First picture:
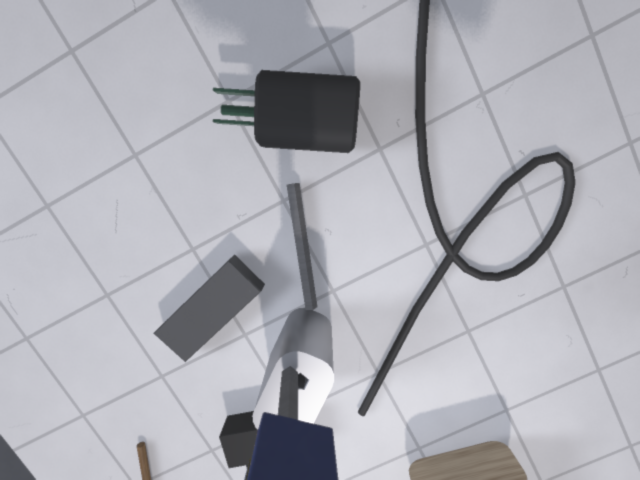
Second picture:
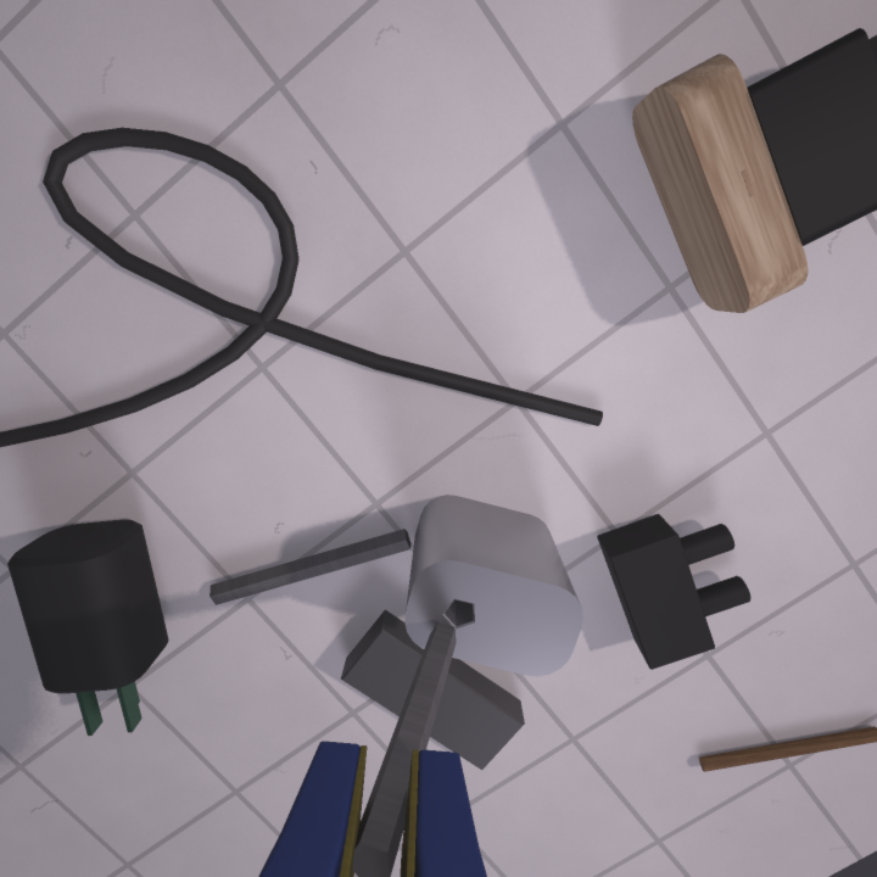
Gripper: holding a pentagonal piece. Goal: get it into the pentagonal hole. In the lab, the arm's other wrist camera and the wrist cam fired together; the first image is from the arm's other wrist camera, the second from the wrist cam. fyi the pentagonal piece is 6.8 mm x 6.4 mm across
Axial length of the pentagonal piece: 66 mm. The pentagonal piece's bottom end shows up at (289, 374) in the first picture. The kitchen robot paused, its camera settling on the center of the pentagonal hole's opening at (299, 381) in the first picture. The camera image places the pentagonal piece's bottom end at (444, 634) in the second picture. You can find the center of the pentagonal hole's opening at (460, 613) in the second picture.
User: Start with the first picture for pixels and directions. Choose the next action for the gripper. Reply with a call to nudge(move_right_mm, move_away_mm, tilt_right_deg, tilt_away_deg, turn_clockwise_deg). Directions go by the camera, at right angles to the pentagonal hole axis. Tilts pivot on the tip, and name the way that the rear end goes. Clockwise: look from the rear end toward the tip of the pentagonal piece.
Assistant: nudge(4.5, 4.1, -3, 9, 2)

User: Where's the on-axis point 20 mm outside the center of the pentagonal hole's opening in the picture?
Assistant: (295, 412)

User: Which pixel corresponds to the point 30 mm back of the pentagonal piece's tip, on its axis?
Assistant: (288, 411)

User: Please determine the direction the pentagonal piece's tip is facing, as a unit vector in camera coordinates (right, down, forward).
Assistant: [-0.06, -0.05, 1.00]

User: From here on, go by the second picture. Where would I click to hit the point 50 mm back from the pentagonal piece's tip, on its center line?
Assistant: (395, 782)

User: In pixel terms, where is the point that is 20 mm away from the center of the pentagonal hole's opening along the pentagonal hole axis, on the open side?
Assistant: (462, 661)

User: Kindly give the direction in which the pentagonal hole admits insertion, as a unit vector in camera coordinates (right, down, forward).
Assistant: [0.01, -0.24, 0.97]

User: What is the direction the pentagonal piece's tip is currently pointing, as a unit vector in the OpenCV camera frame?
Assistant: [0.17, -0.19, 0.97]

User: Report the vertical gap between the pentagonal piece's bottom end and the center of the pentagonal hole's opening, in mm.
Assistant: 2 mm

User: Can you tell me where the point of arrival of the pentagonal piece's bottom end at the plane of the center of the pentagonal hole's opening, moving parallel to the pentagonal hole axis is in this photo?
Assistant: (444, 630)

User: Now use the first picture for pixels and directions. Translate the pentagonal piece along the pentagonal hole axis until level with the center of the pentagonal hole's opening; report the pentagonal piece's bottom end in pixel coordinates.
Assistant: (290, 371)
